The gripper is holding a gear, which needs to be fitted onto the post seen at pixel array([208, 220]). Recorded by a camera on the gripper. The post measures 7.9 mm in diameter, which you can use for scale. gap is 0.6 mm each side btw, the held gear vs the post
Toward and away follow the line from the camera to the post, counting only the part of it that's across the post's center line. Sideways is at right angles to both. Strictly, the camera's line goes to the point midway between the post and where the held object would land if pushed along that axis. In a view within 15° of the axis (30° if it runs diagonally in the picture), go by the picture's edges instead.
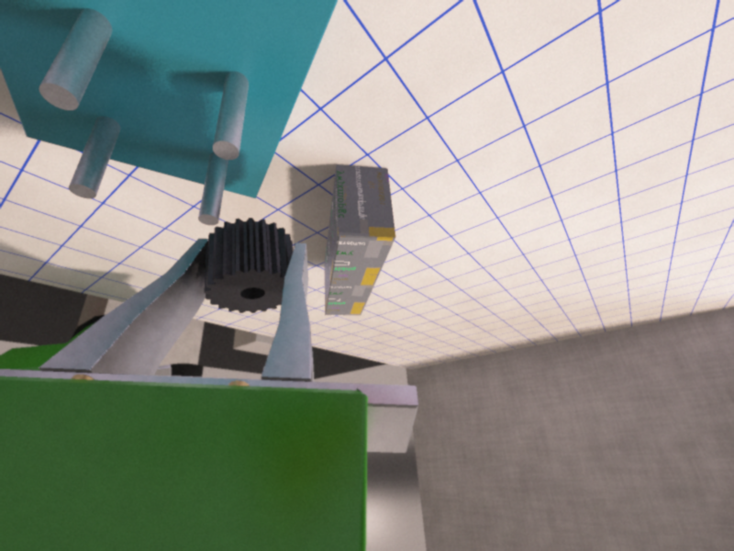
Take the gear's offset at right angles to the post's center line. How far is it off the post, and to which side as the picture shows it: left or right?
17.5 mm to the right
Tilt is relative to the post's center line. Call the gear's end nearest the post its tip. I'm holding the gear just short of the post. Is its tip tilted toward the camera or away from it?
Away from the camera.
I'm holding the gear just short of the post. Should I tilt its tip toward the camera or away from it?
Toward the camera.
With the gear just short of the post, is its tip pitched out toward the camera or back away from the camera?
Back away from the camera
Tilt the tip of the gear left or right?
Right
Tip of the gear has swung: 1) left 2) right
1
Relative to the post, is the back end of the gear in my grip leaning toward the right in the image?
Yes
